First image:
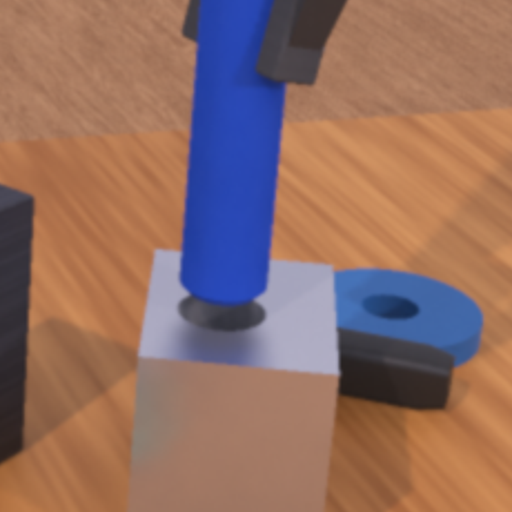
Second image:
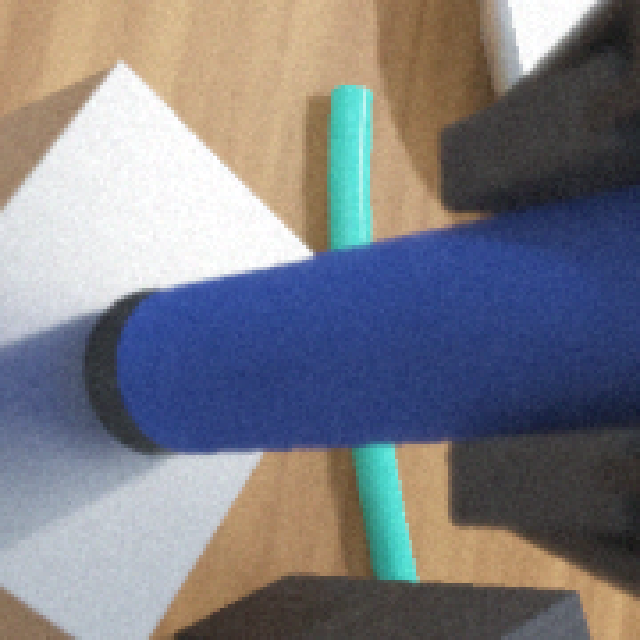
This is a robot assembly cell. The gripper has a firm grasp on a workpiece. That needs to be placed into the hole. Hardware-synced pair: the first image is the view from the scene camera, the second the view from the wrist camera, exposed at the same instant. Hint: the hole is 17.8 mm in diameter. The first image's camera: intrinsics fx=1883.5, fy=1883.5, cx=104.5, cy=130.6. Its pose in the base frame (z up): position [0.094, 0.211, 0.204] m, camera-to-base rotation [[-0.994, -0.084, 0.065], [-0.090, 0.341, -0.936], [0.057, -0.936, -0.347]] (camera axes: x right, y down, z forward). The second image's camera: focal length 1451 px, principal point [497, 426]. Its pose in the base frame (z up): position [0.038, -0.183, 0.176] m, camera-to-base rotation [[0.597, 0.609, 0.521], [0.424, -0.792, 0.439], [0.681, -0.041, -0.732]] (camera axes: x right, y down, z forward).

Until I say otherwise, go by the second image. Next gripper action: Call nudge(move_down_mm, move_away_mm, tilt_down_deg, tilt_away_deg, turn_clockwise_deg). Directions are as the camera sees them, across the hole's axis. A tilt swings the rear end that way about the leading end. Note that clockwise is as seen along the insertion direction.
nudge(-0.1, -0.1, 0, 0, 0)
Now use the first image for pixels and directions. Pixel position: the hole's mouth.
[221, 311]
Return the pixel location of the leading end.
[222, 290]
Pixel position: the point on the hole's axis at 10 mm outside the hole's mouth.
[225, 265]
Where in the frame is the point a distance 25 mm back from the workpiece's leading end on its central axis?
[232, 172]
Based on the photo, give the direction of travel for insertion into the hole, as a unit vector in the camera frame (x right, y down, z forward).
[-0.06, 0.94, 0.35]
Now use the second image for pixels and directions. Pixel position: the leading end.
[185, 370]
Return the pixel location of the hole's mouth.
[162, 372]
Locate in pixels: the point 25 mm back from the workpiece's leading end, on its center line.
[332, 351]
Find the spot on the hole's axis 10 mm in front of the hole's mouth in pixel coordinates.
[214, 365]
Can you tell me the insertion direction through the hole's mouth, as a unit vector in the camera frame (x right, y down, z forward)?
[-0.68, 0.04, 0.73]
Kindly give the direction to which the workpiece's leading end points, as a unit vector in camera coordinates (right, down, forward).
[-0.68, 0.04, 0.73]
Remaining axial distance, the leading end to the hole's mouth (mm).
4.4 mm
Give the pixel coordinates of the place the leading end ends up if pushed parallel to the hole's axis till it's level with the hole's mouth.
[163, 373]
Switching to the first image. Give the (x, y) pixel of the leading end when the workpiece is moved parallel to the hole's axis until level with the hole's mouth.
[220, 311]
